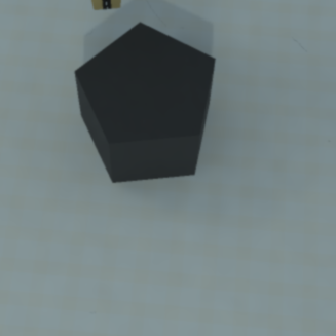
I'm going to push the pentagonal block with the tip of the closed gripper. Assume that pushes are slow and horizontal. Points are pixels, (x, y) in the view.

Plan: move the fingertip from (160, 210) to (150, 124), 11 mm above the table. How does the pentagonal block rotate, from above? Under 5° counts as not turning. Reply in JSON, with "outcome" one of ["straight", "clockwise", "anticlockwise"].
{"outcome": "straight"}
